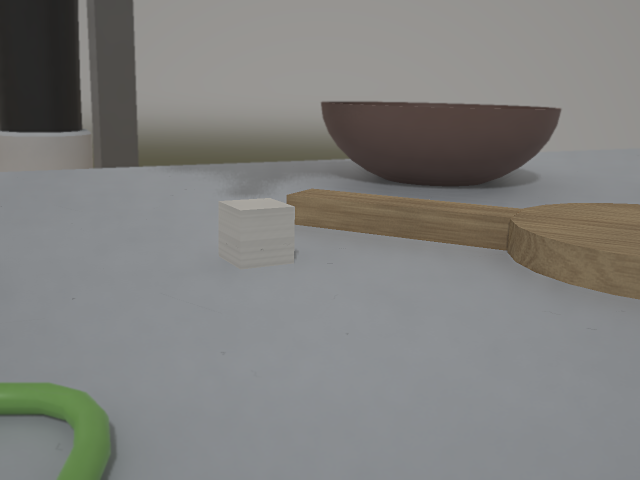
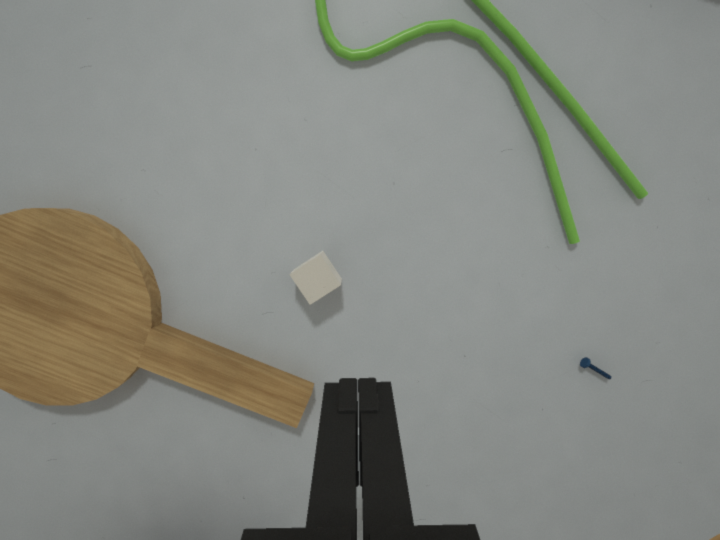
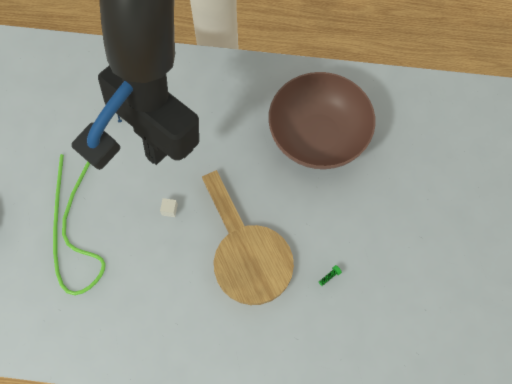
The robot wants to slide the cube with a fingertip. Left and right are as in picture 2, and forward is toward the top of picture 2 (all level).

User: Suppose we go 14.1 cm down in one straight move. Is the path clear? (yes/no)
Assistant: no
